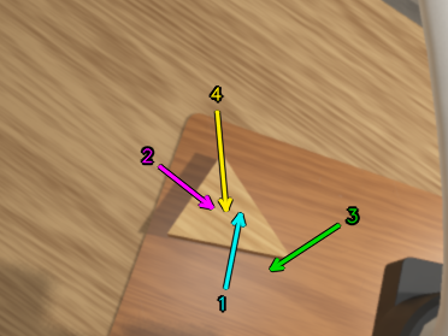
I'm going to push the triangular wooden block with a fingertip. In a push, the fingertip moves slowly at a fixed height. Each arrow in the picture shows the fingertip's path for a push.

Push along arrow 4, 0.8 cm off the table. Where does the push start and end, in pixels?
From (217, 111) to (226, 209)

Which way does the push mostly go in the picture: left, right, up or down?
down

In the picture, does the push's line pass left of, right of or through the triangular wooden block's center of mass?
Through it

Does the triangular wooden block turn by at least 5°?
No.
